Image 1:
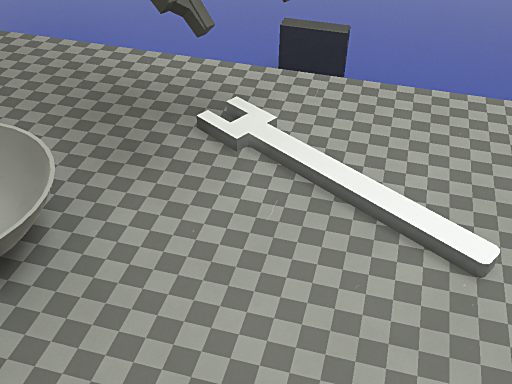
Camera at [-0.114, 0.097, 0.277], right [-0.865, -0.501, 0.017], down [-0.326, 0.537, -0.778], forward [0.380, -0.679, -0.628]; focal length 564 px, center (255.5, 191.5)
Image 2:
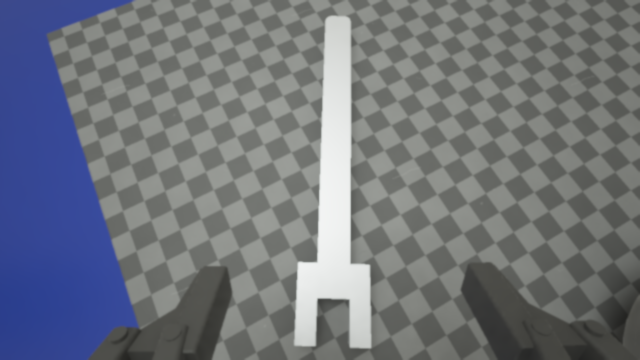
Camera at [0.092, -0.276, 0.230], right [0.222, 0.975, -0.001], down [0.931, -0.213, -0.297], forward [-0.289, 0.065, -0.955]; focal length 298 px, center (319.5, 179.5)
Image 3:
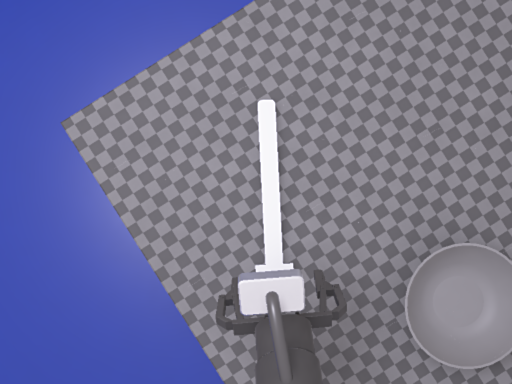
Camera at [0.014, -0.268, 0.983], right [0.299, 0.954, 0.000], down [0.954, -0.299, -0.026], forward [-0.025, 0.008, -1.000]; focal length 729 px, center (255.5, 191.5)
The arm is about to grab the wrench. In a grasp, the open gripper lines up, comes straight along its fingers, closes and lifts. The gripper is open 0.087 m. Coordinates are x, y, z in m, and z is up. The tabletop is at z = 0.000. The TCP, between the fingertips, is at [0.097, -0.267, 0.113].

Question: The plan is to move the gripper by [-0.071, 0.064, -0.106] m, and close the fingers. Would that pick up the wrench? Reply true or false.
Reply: false

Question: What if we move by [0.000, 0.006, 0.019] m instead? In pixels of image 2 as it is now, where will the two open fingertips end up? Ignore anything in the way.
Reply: [231, 277] and [506, 273]

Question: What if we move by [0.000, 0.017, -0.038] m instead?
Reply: [287, 269] and [461, 267]

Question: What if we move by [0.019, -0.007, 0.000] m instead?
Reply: [218, 340] and [464, 336]

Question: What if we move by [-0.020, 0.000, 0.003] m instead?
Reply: [221, 226] and [447, 223]
